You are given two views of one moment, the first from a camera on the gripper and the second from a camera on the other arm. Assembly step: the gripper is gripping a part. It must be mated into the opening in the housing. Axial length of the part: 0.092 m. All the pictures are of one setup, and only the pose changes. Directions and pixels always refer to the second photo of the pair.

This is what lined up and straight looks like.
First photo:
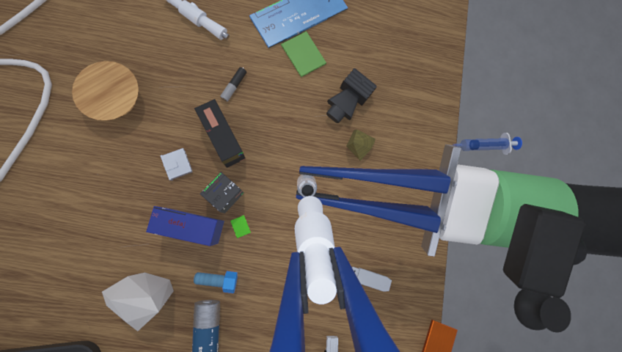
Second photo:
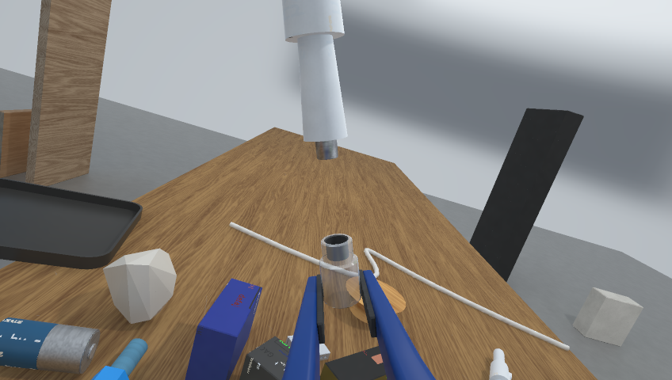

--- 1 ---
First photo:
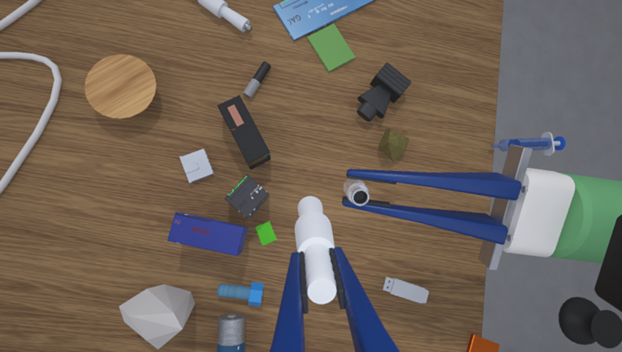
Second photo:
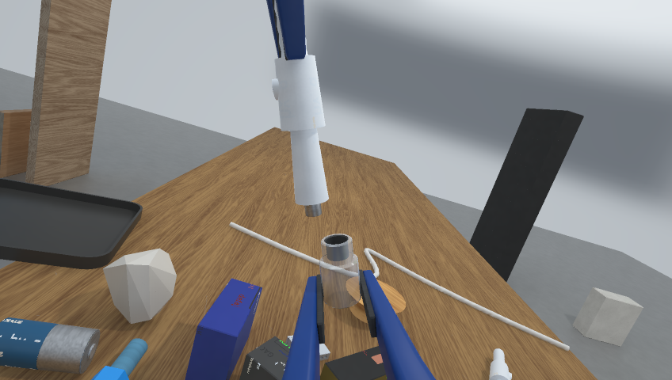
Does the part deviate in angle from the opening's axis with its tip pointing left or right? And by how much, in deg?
0°
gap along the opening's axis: 0 mm
